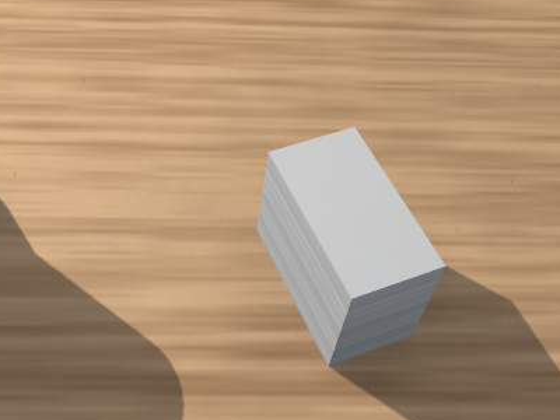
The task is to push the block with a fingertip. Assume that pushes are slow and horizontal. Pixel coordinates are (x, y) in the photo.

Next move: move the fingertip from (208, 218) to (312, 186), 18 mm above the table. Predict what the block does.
It slides, and turns clockwise by about 45° (seen from above).
